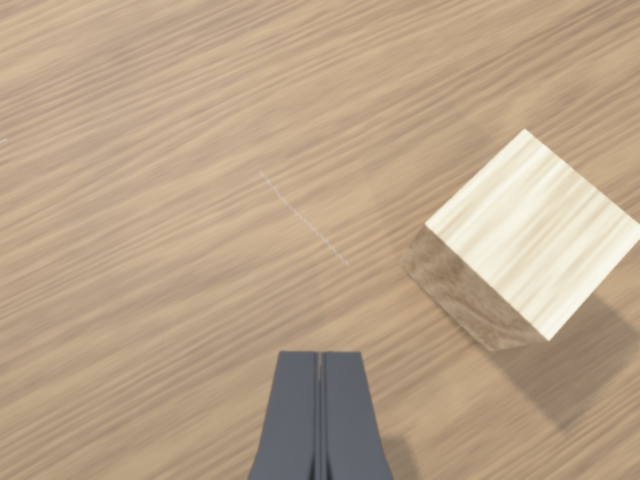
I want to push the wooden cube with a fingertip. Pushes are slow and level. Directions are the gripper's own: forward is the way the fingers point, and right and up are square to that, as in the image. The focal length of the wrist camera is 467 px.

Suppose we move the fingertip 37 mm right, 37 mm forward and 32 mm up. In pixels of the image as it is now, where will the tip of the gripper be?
(469, 169)

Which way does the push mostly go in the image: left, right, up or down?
up

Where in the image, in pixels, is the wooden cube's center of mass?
(504, 248)

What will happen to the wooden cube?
It slides, and turns clockwise by about 40° (seen from above).

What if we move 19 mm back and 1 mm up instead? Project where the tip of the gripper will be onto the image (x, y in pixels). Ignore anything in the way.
(319, 451)

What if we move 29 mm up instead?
(322, 263)

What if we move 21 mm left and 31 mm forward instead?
(242, 286)

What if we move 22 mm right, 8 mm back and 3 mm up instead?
(431, 393)

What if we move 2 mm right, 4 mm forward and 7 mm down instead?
(328, 383)
